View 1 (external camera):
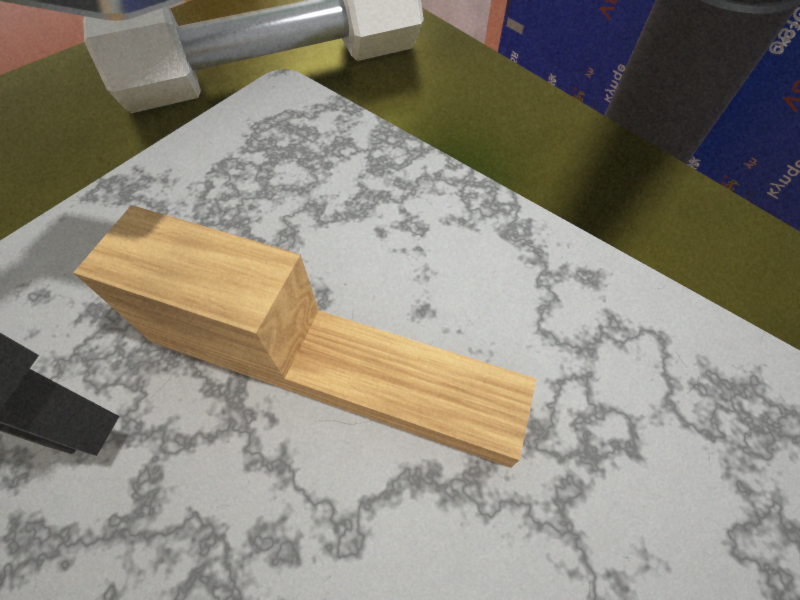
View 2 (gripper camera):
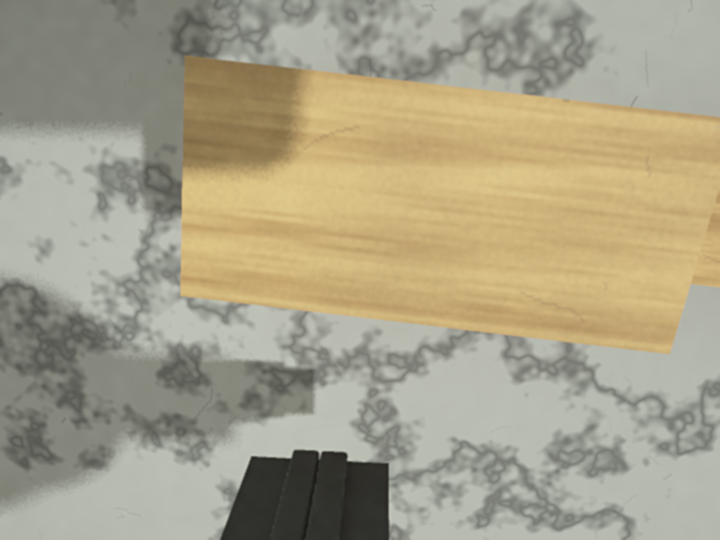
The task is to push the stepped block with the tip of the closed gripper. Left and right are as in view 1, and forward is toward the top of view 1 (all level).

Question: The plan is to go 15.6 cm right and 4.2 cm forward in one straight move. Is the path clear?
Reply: No.
